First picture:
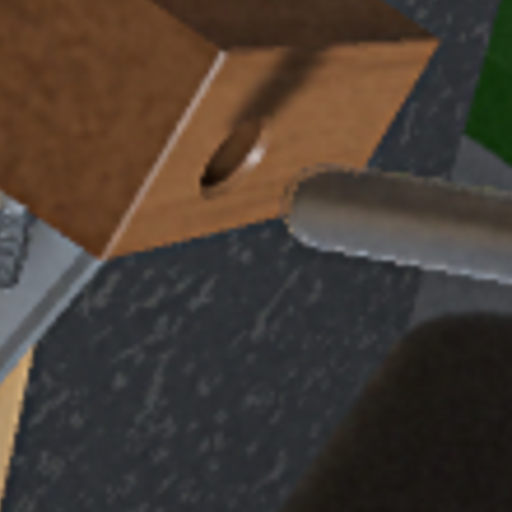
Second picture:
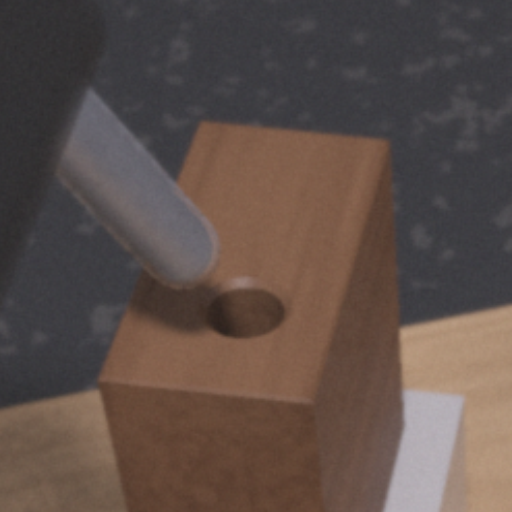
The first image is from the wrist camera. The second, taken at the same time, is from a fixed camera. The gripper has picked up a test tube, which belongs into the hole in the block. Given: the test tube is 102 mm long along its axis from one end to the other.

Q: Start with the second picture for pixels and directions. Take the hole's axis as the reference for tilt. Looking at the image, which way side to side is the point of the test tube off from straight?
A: Right
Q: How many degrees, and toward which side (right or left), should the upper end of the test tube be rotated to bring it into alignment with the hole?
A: 28° to the right
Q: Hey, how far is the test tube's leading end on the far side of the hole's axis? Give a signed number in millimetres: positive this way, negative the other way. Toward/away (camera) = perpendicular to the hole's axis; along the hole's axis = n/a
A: -5
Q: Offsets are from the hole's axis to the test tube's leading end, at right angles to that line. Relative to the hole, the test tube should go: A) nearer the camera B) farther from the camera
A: B
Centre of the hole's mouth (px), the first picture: (237, 156)
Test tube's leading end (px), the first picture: (291, 199)
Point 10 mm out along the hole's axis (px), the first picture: (317, 212)
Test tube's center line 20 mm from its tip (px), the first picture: (473, 230)
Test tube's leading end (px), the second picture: (203, 273)
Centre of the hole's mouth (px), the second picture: (244, 307)
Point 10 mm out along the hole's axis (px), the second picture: (234, 234)
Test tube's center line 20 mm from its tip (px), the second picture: (80, 141)
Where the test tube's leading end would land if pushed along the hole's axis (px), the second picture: (214, 341)
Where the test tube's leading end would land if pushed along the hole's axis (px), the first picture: (213, 145)
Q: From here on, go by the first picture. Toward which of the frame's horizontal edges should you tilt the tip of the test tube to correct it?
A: Toward the top edge
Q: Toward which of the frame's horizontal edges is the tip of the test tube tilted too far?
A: Toward the bottom edge
